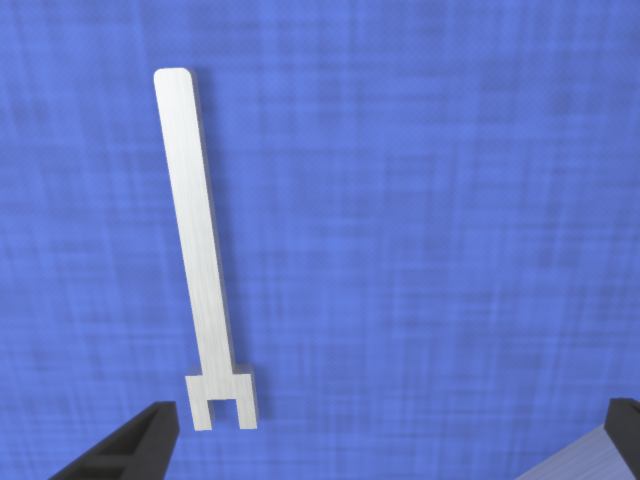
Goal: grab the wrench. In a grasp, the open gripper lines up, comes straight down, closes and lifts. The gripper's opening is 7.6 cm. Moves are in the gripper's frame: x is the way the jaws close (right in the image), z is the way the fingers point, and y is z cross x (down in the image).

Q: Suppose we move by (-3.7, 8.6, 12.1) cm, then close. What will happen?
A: A finger hits the wrench on the way in.

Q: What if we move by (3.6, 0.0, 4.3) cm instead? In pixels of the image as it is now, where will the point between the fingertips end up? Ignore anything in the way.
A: (511, 297)

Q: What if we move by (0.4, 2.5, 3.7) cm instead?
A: (384, 391)
